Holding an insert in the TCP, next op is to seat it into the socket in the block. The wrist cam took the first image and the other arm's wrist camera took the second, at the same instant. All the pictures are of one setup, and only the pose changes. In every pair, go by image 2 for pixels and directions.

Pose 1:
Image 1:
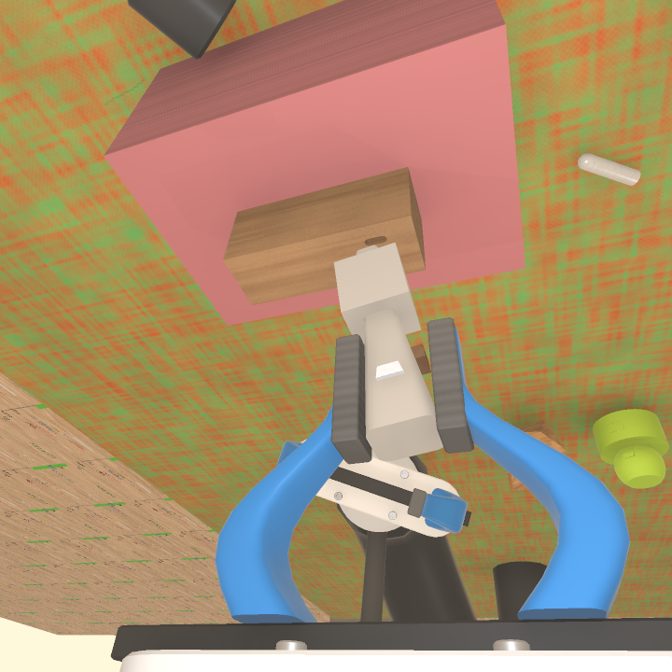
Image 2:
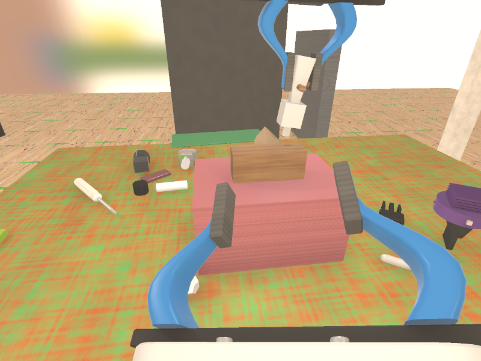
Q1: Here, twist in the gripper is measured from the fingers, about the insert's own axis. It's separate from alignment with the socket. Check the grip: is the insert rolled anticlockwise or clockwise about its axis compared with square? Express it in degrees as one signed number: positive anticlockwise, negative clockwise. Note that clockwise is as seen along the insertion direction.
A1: 0
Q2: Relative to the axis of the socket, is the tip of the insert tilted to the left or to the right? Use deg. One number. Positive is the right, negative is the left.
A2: -9
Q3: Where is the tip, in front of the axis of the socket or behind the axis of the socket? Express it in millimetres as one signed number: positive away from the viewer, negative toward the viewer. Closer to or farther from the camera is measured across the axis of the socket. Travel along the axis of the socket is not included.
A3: 2.7
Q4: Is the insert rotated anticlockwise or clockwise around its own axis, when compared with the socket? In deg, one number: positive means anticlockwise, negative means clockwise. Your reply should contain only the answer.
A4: 0
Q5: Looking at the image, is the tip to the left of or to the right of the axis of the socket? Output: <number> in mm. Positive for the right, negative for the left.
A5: -2.7
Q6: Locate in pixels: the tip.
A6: (285, 135)
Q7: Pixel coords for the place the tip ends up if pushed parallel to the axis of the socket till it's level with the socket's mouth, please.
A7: (284, 144)

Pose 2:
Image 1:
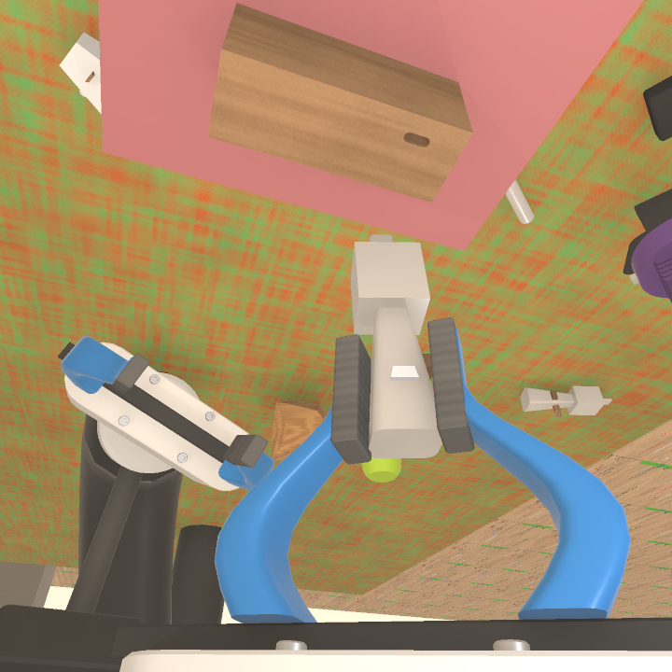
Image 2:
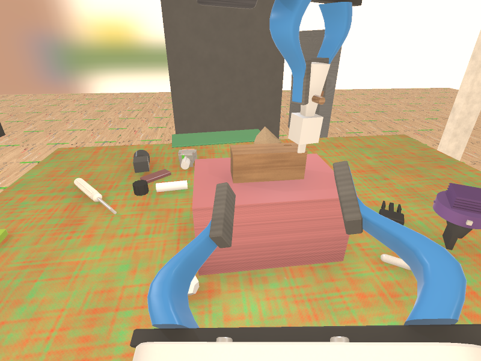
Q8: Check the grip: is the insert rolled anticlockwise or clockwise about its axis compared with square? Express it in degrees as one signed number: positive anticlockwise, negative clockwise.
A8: -22
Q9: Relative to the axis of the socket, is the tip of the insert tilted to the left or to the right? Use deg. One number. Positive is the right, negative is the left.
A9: -3
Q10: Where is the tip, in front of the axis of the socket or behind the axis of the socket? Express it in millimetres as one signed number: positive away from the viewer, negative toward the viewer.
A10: -28.1
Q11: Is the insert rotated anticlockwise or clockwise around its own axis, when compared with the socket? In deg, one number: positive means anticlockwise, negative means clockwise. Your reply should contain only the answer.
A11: 16
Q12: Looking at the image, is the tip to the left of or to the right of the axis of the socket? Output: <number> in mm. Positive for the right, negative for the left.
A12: 12.1
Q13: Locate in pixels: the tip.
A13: (301, 152)
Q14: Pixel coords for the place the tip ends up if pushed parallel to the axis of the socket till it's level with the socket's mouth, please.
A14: (300, 158)

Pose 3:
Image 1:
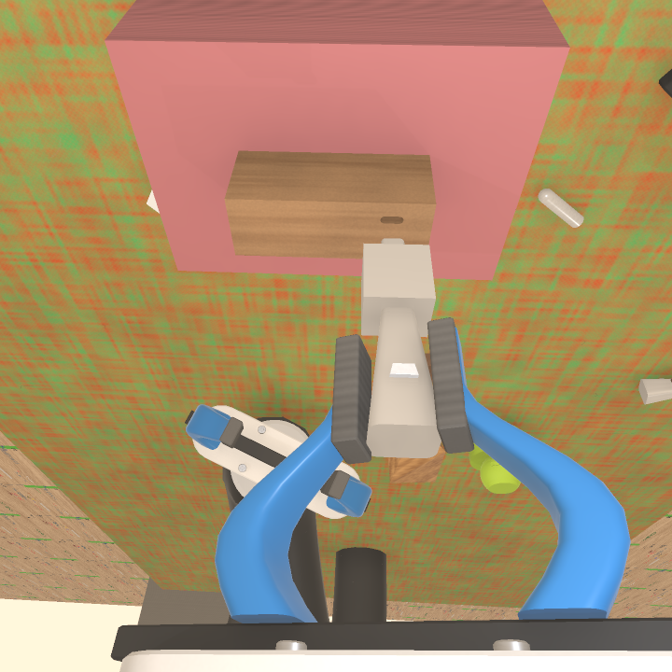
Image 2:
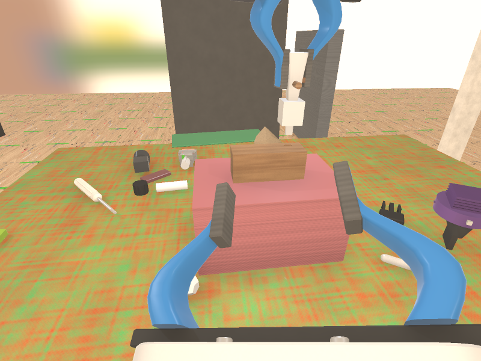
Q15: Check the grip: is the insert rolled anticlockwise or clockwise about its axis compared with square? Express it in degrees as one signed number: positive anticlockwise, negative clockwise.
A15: -19
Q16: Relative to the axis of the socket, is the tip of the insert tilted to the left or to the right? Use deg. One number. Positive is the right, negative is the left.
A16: 0
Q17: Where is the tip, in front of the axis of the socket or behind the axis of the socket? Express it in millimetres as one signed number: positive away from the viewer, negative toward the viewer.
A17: 0.0
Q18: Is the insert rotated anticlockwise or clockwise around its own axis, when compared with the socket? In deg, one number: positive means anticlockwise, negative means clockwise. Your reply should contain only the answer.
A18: 0
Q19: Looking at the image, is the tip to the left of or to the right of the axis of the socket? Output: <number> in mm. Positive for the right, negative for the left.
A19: -0.1
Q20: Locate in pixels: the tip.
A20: (288, 134)
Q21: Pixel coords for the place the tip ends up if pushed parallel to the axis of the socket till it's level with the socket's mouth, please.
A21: (287, 145)

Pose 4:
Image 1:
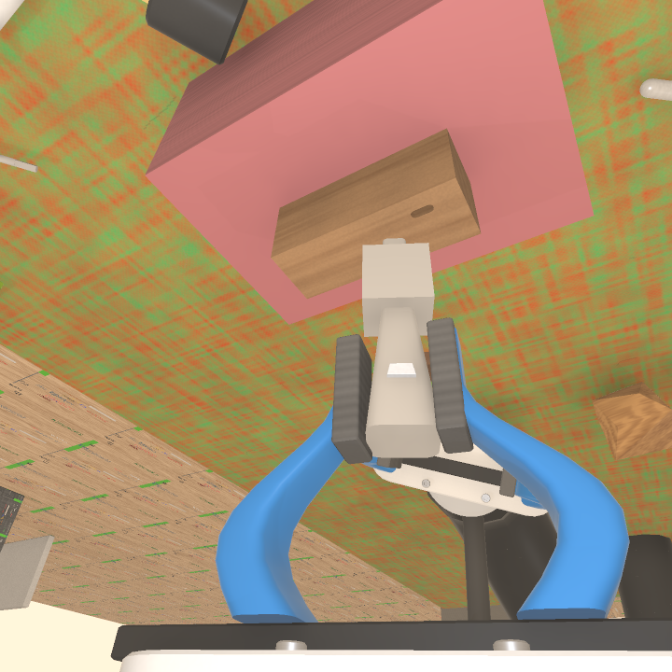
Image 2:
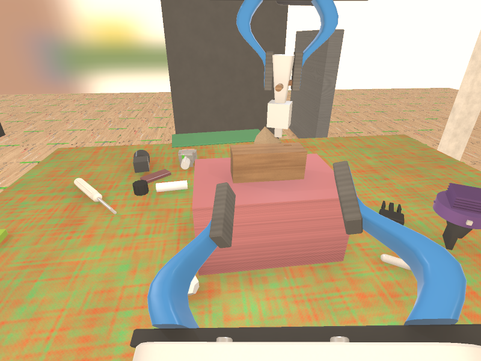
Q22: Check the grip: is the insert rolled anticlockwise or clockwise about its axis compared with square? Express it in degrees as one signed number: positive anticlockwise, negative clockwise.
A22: -14
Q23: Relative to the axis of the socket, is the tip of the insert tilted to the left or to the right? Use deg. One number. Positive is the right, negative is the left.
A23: 0
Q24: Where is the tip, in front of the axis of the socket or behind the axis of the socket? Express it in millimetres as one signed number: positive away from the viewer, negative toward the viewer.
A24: -2.9
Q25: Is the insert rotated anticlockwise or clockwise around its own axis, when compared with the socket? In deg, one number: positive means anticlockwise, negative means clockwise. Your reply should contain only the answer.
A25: -25
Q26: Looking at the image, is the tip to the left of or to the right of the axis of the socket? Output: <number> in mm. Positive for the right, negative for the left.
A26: -9.4
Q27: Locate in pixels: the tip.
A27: (278, 136)
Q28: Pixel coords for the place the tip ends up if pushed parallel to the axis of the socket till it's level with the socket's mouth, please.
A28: (277, 145)
